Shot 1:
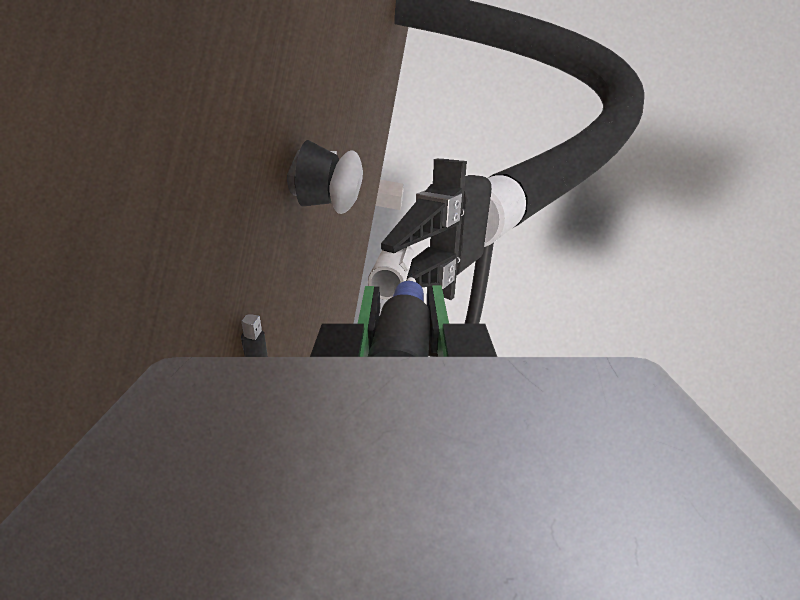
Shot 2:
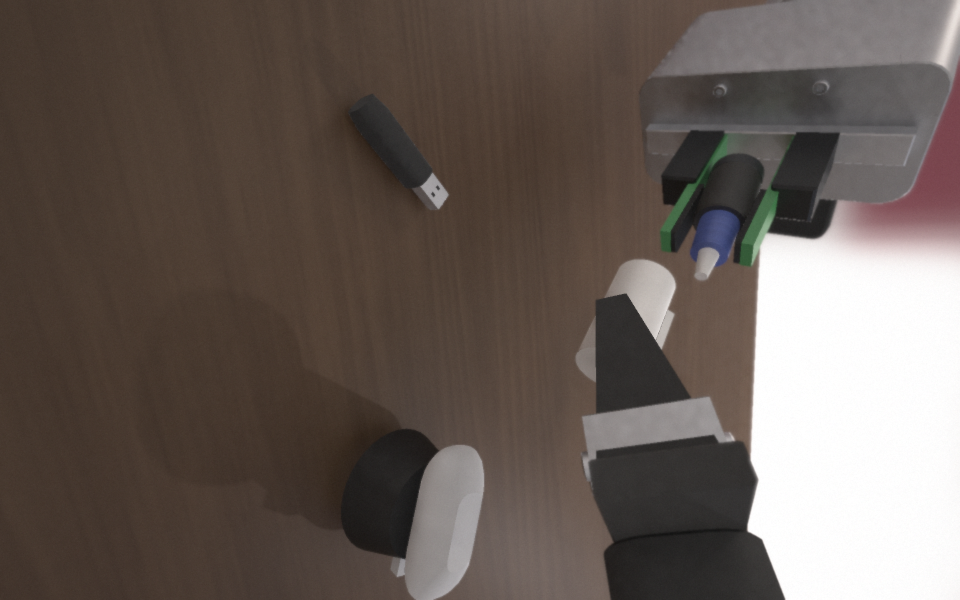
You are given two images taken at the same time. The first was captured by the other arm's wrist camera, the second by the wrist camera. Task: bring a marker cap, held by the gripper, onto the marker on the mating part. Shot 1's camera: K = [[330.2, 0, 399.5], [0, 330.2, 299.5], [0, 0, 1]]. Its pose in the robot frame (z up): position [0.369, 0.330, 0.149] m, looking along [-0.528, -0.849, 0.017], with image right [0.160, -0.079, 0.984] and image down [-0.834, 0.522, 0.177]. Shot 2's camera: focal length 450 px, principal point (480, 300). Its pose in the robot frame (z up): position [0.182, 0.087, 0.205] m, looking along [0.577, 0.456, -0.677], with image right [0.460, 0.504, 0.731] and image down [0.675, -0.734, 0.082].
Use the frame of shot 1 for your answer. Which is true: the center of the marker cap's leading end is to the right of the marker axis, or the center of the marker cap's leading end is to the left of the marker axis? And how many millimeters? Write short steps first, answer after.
Leading end at (385, 283), marker at (411, 281)
Gap along the axis ≈ 13.5 mm
Pushed straight on, it lands at (381, 297)
Its miss has a component of 25.0 px left
Scale that way ≈ 2.2 px/mm
Offset = 25.0 / 2.2 = 11.4 mm
=> 11.4 mm left
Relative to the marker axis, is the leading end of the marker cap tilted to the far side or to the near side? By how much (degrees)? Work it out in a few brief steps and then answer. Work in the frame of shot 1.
Leading end at (385, 283)
30 mm back along its center line: (394, 261)
If it were straight, that would be at (393, 258)
The difference has a component of 2.7 px to the far side
At about 1.57 px/mm, that's 2.7 / 1.57 = 1.7 mm
Its rear end leans asin(1.7 / 30) = 3° that way, so its leading end points to the near side
=> 3 degrees to the near side
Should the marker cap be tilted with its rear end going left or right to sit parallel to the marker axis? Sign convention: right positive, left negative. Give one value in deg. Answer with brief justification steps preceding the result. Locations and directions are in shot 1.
Leading end at (385, 283)
30 mm back along its center line: (394, 261)
If it were straight, that would be at (393, 258)
The difference has a component of 1.5 px right
At about 1.73 px/mm, that's 1.5 / 1.73 = 0.9 mm
Its rear end leans asin(0.9 / 30) = 2° that way, so its leading end points left
=> -2
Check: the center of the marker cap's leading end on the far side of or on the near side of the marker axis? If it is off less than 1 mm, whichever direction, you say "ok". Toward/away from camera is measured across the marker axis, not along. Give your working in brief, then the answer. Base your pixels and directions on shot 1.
Shot 1: leading end at (385, 283), marker at (411, 281)
Shot 2: leading end at (645, 280), marker at (700, 276)
Let g be the gap along the axis, d the offset away from shot 1's camera, and s the offset to the right in shot 1
s ≈ -11.4 mm
In shot 1 it looks -3.1 mm out along the axis: 0.48 g - 0.88 d - 0.07 s = -3.1
In shot 2 it looks 5.9 mm out along the axis: 0.74 g - 0.61 d - 0.28 s = 5.9
Solving: g = 13.3 mm, d = 11.7 mm
=> Far side
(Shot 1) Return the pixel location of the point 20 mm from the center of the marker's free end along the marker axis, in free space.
(414, 262)
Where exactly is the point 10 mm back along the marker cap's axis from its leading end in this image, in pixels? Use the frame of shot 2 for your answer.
(636, 301)
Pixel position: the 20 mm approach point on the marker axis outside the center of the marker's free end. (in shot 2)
(685, 321)
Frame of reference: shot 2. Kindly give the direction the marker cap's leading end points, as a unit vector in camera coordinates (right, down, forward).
[0.49, -0.70, 0.52]
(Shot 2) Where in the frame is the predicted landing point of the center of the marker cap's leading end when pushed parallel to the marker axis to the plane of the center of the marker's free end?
(657, 252)
